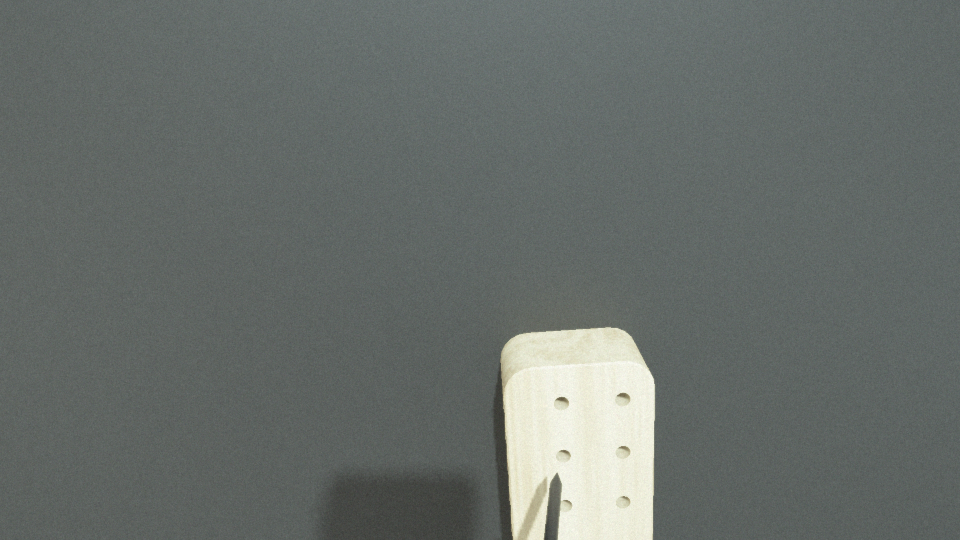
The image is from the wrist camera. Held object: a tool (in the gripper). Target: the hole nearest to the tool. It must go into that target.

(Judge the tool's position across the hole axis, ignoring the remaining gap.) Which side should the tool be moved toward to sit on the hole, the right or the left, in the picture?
right

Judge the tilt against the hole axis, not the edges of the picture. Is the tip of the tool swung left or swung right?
It's swung right.

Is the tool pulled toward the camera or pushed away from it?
pulled

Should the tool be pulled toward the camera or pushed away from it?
pushed
